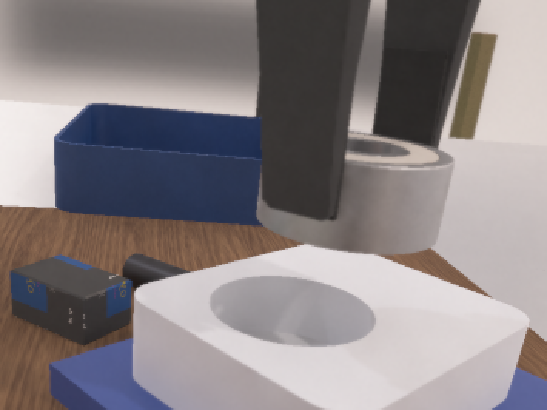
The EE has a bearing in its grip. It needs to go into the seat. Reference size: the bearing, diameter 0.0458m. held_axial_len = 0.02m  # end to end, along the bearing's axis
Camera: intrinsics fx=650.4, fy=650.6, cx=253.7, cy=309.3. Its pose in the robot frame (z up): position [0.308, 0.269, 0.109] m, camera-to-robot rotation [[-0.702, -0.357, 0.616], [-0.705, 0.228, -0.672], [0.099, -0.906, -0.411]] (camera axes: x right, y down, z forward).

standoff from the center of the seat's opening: 27.4 mm
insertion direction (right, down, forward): [-0.10, 0.91, 0.41]
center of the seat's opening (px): [292, 307]
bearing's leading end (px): [345, 223]
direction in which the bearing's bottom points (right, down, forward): [-0.10, 0.91, 0.41]
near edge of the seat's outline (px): [284, 344]
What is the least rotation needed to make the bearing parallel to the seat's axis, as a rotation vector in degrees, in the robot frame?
[0, 0, 0]
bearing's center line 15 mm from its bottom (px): [355, 164]
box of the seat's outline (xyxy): [209, 276, 375, 346]
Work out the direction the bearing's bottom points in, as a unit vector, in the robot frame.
[0.00, 0.00, -1.00]
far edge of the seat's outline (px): [298, 278]
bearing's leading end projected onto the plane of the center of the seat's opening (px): [330, 320]
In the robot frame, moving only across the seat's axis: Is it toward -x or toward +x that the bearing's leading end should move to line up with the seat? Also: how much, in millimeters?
+x, 11.6 mm
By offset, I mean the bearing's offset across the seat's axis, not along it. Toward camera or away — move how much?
5.0 mm away from the camera.
